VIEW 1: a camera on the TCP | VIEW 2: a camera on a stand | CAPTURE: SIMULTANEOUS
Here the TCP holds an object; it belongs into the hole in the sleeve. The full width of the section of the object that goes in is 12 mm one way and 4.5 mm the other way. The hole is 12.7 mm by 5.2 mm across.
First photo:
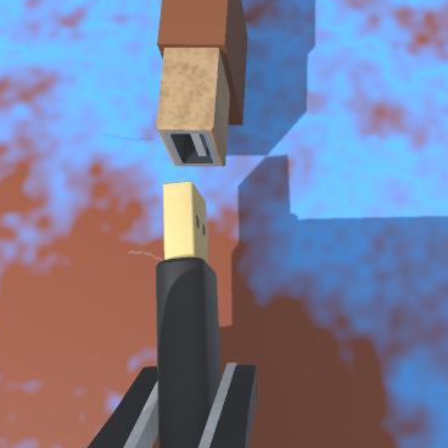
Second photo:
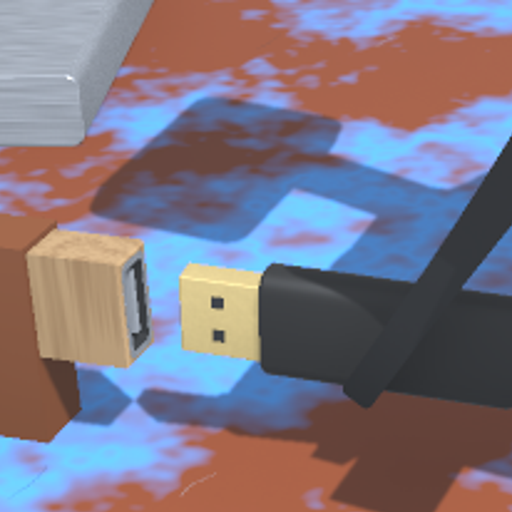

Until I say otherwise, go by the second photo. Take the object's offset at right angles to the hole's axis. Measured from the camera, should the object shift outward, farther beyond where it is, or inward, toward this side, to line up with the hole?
Outward
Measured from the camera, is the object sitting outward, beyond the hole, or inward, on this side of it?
Inward
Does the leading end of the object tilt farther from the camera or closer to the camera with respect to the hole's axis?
Closer
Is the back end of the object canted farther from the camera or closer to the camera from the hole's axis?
Farther
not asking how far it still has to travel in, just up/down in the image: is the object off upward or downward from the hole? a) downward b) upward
b
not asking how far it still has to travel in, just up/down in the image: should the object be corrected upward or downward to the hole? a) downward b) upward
a
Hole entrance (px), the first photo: (192, 149)
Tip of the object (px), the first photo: (185, 192)
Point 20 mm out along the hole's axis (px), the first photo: (182, 270)
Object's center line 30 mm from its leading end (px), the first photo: (191, 391)
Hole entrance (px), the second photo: (137, 304)
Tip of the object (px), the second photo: (184, 306)
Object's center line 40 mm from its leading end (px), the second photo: (459, 346)
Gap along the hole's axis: 7.8 mm
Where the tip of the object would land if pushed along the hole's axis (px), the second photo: (135, 300)
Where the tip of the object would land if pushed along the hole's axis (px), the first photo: (188, 147)
